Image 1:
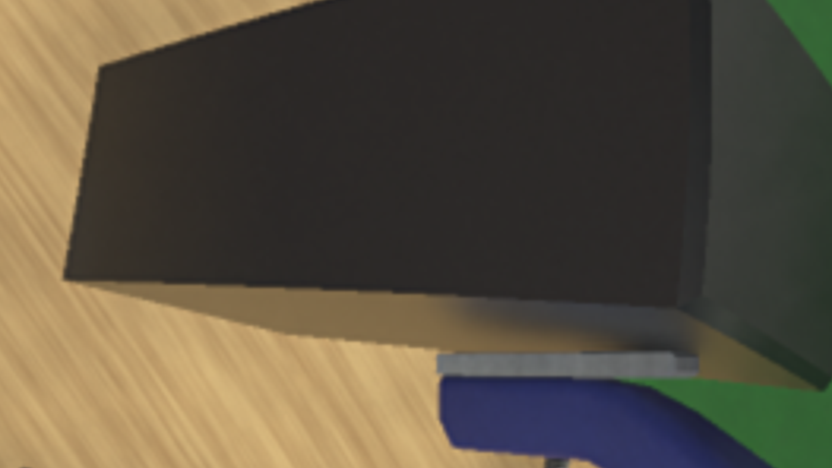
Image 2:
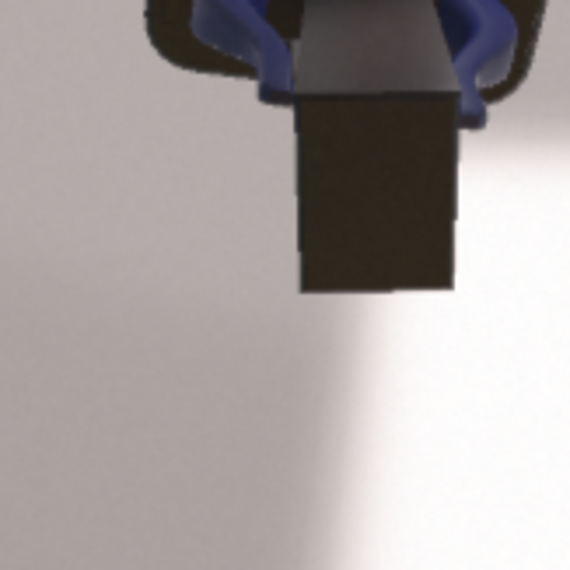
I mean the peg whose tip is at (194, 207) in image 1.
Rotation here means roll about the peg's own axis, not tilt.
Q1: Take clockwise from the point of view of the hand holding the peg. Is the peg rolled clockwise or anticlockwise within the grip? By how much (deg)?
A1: Clockwise, 10 degrees
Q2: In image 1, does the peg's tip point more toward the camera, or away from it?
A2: Away
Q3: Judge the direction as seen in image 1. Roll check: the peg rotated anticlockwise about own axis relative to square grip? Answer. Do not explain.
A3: No
